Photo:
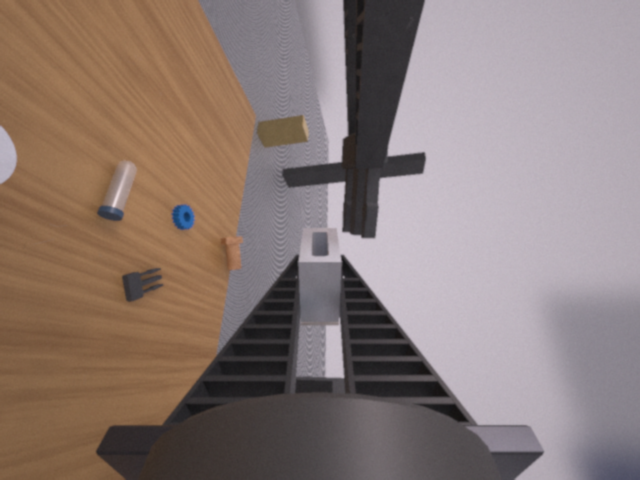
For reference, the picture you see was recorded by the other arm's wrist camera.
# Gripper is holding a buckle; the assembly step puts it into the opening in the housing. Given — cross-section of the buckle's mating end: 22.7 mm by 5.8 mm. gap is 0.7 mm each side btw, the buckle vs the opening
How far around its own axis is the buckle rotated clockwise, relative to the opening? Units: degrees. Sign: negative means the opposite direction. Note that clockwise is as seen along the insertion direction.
-20
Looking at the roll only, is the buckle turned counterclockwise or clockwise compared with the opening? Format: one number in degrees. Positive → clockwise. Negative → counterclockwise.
-20
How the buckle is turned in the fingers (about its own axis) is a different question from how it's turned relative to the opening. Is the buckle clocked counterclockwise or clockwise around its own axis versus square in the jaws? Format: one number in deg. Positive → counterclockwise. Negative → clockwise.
19
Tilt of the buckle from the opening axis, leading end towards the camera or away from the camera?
Towards
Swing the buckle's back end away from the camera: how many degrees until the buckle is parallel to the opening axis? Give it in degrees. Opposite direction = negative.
-17
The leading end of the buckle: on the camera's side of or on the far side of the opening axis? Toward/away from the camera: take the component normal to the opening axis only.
Far side
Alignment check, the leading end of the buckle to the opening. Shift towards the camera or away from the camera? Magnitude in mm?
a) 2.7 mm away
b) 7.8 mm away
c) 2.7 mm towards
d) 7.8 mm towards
c
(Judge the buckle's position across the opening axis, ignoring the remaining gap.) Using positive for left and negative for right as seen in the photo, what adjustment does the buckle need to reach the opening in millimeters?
+16.3 mm
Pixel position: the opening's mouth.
(319, 242)
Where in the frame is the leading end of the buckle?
(357, 235)
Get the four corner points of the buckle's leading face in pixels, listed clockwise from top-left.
(341, 232), (352, 232), (375, 238), (363, 238)
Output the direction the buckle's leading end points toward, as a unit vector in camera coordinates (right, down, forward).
[-0.04, 0.99, 0.15]
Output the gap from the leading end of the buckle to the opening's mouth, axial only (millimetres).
3.1
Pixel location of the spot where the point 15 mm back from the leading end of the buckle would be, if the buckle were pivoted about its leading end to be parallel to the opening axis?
(359, 202)
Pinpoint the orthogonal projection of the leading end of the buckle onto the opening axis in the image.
(319, 236)
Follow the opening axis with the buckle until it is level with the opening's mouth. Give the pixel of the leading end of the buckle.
(357, 241)
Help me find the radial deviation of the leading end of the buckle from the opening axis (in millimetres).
16.6
